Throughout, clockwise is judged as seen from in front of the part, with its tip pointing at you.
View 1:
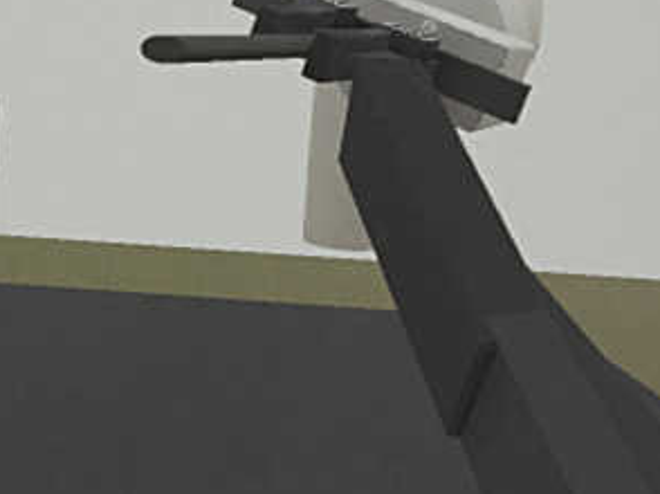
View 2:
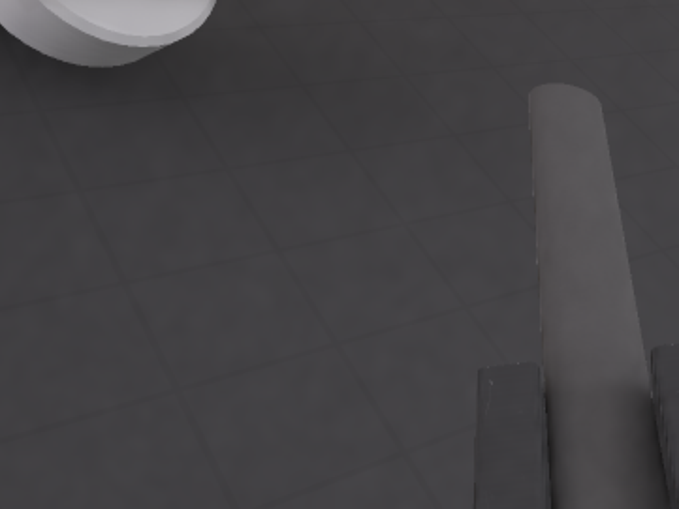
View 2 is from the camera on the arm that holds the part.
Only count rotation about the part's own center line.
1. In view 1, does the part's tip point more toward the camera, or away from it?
Toward
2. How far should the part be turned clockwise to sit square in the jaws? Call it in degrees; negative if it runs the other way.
19
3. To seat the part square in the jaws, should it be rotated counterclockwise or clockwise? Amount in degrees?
19° clockwise
